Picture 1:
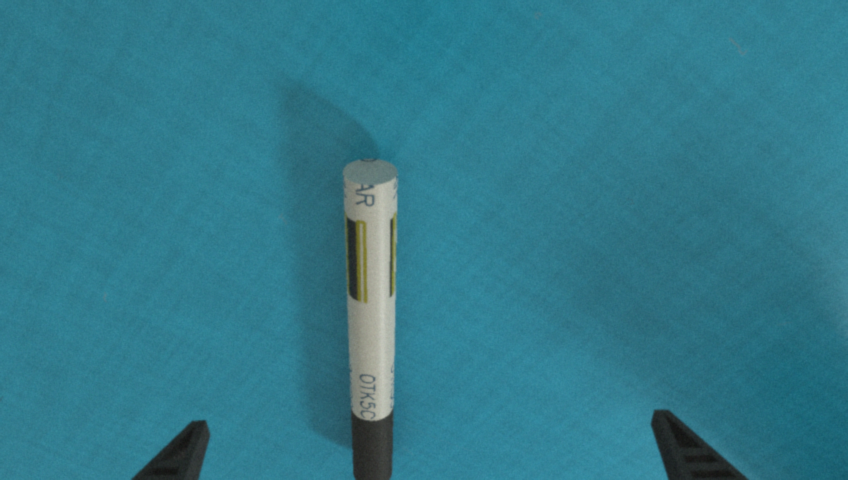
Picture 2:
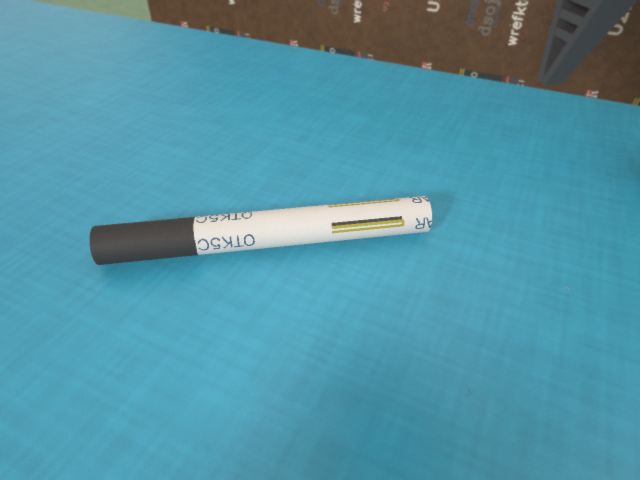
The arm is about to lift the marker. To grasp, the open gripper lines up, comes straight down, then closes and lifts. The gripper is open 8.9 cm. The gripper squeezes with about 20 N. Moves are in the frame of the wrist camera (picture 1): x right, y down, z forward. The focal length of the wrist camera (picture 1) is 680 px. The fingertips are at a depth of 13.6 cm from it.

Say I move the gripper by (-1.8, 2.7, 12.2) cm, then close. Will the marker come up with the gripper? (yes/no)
yes

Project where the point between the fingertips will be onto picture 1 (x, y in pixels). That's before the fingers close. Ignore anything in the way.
(378, 408)

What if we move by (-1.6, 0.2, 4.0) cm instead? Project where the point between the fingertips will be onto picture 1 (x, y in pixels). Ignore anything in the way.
(368, 387)

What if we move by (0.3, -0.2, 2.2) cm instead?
(440, 387)

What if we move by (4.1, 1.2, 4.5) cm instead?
(580, 420)

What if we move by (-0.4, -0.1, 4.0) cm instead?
(412, 377)

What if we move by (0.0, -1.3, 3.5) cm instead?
(428, 335)

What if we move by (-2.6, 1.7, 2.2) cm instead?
(316, 469)

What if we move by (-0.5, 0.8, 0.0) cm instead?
(405, 463)
